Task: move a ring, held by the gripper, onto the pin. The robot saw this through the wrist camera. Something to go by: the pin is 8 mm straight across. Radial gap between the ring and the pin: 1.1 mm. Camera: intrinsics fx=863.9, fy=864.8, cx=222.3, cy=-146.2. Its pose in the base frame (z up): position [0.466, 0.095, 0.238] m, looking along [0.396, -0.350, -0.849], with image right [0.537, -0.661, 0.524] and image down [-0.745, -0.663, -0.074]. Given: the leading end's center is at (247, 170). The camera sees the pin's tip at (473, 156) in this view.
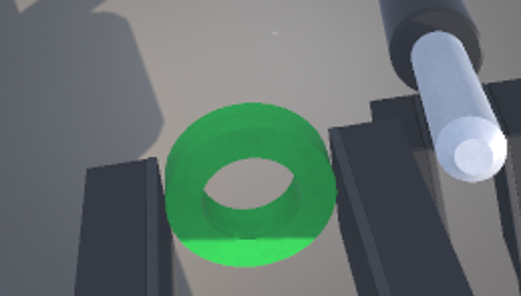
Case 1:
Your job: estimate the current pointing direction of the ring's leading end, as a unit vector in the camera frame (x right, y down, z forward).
[-0.08, -0.34, 0.94]
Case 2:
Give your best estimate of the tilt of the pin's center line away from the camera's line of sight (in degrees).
27.6°
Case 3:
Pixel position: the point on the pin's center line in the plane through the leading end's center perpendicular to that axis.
(490, 203)
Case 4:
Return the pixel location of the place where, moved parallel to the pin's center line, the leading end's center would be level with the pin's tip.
(254, 128)
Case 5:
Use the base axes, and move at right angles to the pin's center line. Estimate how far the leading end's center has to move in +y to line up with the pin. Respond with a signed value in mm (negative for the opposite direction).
-17.0
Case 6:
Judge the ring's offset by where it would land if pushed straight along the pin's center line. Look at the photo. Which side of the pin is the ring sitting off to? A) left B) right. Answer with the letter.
A
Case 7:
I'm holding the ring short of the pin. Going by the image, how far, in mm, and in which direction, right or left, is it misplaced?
24.5 mm, left
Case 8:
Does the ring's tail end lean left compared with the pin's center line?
No
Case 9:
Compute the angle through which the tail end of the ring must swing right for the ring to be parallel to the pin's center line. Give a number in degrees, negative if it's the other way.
-9.8
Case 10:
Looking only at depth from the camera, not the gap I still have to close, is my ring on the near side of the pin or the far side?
It's on the near side.
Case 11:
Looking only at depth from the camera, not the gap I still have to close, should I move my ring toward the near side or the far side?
Toward the far side.
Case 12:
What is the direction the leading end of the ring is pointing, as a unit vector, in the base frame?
[0.58, -0.05, -0.81]
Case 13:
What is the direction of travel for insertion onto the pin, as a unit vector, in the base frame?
[0.55, -0.34, -0.76]
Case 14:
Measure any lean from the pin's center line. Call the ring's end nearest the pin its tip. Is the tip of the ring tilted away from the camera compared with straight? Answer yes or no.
no
